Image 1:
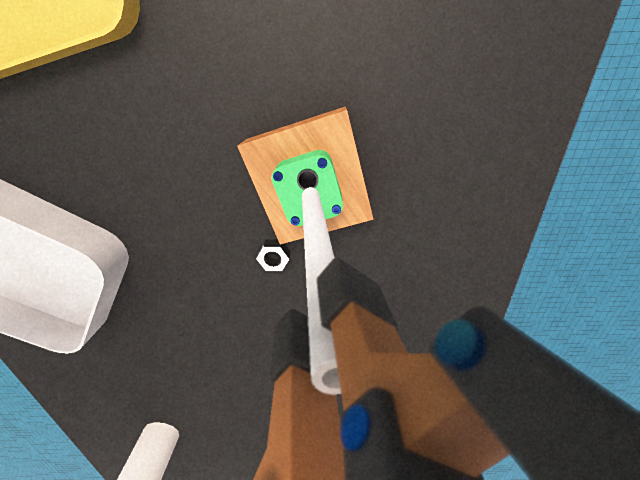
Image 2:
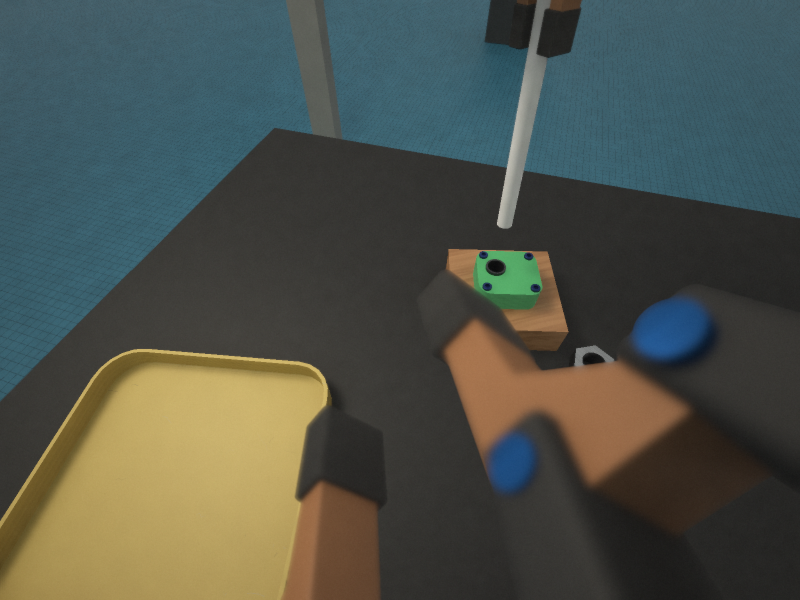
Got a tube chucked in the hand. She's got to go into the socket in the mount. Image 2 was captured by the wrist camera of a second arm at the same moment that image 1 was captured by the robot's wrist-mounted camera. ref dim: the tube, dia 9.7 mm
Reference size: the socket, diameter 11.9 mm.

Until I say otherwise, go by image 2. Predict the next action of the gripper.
Swing the tube's back end 3.5° right and 5.6° toward the camera, pivoting on its leading end. Shift the tube 2.1 mm right and 4.1 mm toward the camera. Then slide it straight in.
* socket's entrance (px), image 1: [307, 180]
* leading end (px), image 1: [310, 196]
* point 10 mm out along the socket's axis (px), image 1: [306, 185]
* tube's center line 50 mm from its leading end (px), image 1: [315, 231]
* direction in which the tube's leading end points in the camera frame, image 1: [-0.09, -0.45, 0.89]
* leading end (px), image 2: [504, 224]
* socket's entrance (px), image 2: [496, 266]
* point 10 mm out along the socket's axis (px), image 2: [498, 256]
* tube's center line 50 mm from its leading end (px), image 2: [518, 150]
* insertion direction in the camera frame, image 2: [0.01, 0.61, 0.80]
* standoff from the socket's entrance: 36.1 mm
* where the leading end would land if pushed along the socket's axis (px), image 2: [494, 261]
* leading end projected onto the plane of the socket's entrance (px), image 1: [313, 177]
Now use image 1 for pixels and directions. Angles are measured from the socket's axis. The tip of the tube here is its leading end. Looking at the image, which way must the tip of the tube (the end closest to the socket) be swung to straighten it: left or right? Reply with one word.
right
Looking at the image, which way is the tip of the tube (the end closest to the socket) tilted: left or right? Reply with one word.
left
